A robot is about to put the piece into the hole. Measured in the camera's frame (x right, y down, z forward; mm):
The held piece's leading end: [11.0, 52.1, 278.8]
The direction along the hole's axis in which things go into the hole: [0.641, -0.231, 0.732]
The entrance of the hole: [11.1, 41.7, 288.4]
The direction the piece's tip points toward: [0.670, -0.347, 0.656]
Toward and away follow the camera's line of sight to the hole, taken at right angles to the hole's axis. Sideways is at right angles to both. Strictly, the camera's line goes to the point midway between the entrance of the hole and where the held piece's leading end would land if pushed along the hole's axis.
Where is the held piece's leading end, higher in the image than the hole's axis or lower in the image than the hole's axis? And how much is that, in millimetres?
lower, 10.4 mm

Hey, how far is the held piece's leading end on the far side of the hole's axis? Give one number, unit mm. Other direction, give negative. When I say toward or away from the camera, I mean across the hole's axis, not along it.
-1.5

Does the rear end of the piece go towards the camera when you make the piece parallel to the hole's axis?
yes

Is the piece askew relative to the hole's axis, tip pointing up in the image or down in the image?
up
